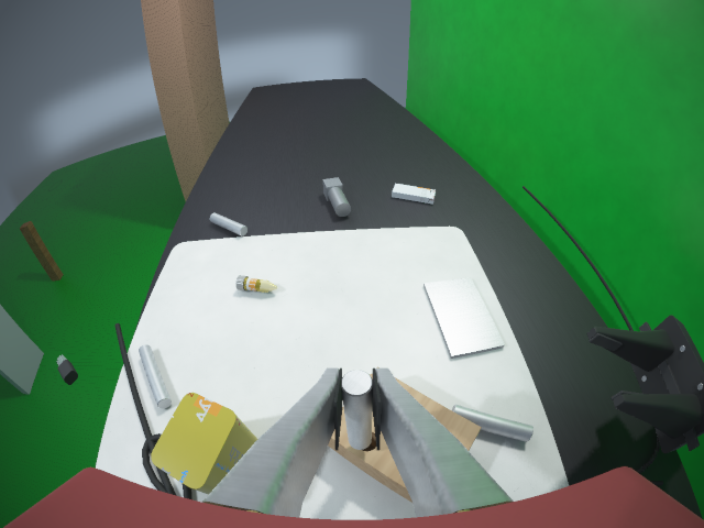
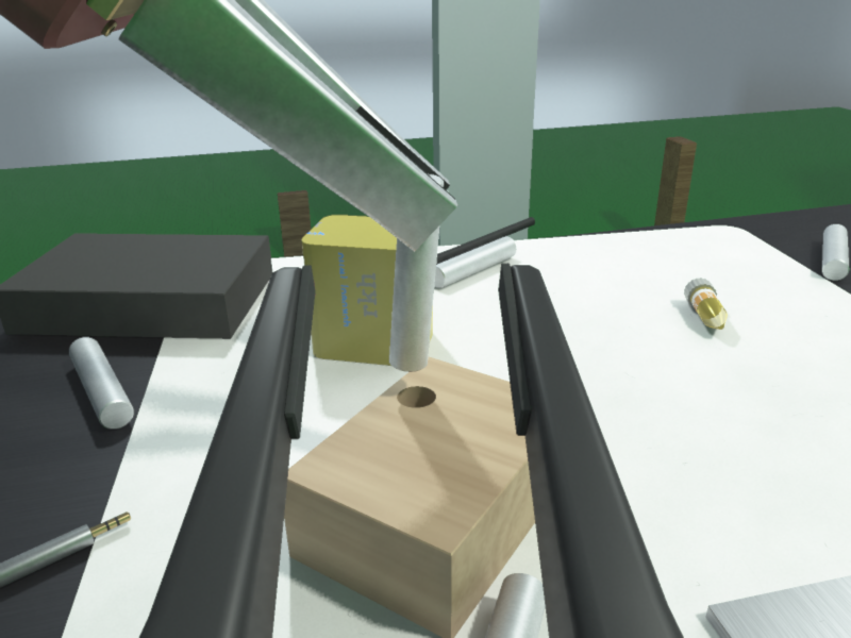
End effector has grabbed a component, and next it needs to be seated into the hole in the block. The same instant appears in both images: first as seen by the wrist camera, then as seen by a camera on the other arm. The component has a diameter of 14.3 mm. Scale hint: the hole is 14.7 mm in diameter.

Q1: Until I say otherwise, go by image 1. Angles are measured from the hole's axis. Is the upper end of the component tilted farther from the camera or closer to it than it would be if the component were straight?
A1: farther

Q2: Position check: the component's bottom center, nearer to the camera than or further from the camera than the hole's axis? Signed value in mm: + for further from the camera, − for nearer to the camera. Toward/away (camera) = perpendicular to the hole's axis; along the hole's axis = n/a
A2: -2.9

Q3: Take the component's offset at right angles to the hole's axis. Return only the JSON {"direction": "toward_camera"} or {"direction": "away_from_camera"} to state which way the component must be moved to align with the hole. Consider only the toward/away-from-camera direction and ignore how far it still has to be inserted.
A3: {"direction": "away_from_camera"}

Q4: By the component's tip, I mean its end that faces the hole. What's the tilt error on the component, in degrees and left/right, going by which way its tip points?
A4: 2.0° right

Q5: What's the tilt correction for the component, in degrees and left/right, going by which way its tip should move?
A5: 2.0° left

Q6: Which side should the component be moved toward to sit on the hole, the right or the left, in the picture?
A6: right

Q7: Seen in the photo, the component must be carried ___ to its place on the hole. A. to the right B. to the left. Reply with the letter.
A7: A
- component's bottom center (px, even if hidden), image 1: (359, 439)
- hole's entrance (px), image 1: (367, 440)
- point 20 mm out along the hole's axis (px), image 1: (367, 432)
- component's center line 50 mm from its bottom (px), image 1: (357, 403)
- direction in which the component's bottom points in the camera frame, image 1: [0.03, 0.79, 0.62]
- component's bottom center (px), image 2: (408, 363)
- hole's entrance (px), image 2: (416, 396)
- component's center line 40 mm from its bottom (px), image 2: (415, 263)
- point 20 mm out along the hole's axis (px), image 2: (415, 350)
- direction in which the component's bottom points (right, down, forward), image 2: [-0.08, 0.90, 0.42]
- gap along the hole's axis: 11.9 mm
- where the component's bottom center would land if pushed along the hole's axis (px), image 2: (409, 390)
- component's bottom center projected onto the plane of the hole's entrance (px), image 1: (359, 444)

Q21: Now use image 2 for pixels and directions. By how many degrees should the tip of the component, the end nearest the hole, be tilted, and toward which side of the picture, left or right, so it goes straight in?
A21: 5.3° to the right

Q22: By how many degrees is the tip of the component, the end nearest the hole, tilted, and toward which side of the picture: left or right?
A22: 5.3° to the left
